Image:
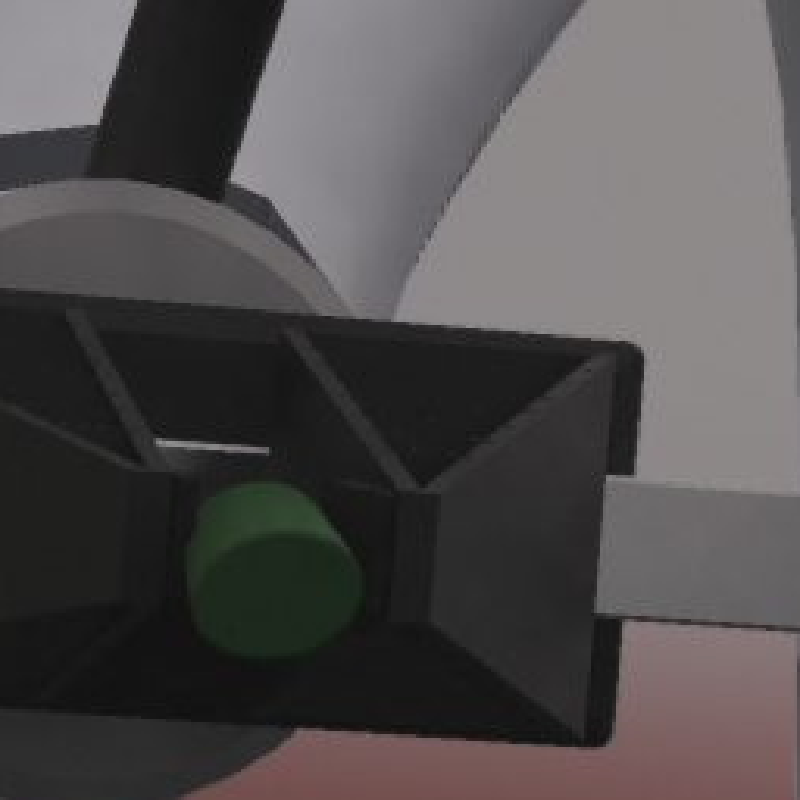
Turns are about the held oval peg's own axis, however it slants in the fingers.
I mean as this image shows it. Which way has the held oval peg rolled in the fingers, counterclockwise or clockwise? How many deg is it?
Counterclockwise, 17.4°

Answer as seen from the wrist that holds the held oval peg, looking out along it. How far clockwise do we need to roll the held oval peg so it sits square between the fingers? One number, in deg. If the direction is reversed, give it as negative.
-17.4

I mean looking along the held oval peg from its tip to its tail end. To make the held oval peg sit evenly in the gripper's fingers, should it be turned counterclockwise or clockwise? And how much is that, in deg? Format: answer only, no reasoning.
Clockwise, 17.4°

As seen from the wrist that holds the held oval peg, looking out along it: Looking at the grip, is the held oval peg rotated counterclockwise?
No
